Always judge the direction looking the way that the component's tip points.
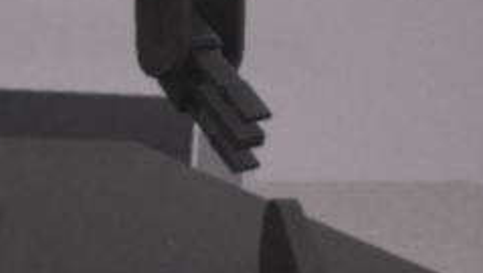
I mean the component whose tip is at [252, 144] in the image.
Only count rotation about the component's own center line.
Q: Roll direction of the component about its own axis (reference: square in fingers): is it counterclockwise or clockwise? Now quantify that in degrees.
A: 20.2° clockwise
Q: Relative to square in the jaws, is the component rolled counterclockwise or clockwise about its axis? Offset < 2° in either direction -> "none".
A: Clockwise
